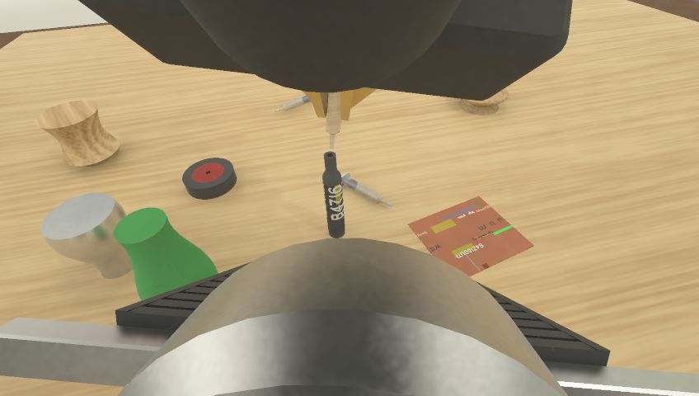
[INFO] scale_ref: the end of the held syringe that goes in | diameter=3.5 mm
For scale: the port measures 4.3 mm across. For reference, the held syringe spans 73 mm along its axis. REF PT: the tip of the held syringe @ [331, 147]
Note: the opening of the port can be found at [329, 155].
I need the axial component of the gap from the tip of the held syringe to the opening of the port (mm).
6.7 mm
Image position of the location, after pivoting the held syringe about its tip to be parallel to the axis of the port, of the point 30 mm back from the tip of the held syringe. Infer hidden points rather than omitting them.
[328, 106]
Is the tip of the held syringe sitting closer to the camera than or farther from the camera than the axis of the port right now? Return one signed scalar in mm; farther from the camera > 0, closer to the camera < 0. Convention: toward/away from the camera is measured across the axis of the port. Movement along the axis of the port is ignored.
-1.2
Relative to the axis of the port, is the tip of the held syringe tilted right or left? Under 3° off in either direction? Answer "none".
Left
